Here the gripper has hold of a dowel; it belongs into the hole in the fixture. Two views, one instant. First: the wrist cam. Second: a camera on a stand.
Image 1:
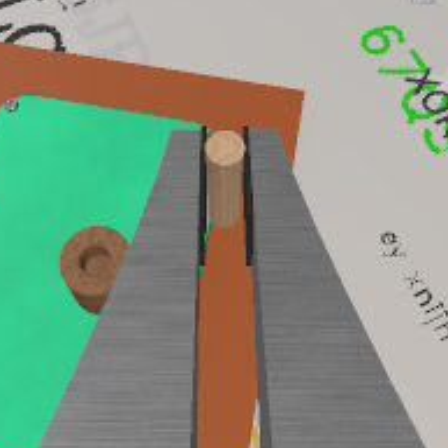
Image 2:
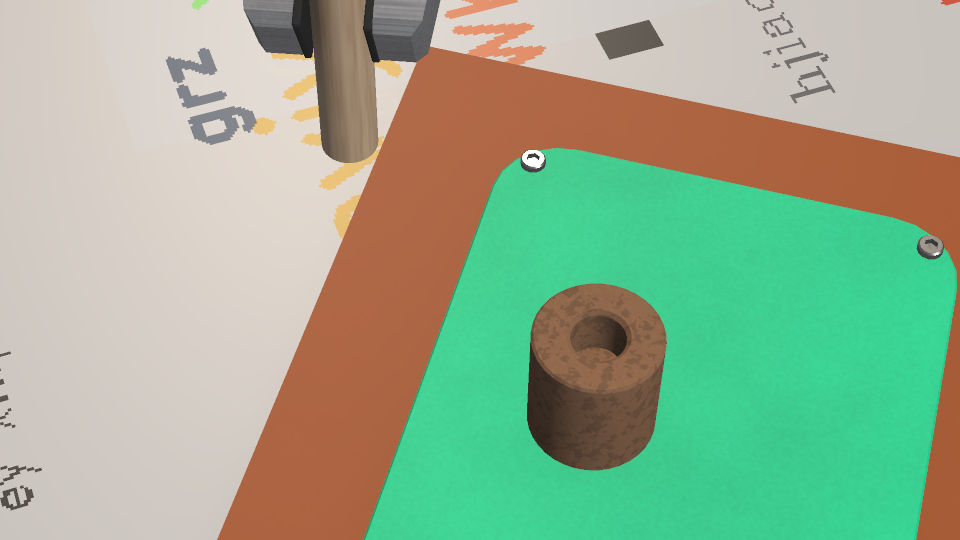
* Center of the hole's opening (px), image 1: (95, 259)
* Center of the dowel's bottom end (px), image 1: (224, 212)
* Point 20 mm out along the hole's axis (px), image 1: (84, 234)
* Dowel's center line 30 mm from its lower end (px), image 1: (224, 156)
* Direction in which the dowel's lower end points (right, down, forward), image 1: [0.01, 0.48, 0.88]
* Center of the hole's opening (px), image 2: (598, 335)
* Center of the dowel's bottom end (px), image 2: (349, 141)
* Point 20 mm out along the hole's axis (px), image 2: (606, 252)
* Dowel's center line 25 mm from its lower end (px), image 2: (340, 7)
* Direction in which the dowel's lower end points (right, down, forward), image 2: [-0.01, 0.61, 0.79]
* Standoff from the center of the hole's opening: 38.4 mm
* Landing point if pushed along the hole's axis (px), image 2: (361, 312)
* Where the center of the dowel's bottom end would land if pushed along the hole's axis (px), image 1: (223, 263)
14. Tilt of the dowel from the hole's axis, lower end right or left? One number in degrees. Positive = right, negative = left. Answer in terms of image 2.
0
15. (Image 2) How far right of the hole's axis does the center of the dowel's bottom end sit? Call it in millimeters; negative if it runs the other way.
-35.6
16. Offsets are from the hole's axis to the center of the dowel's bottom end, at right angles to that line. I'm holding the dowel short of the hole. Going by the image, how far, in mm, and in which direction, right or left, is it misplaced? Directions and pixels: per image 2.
35.6 mm, left
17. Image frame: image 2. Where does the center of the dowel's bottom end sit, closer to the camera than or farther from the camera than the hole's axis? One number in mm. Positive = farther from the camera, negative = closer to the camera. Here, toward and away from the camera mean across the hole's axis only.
3.8
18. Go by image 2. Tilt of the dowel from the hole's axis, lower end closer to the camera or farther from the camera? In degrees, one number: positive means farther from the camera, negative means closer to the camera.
0
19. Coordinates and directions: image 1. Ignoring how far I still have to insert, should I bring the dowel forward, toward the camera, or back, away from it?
I should bring it back.
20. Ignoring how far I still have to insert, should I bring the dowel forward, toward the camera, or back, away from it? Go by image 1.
I should bring it back.
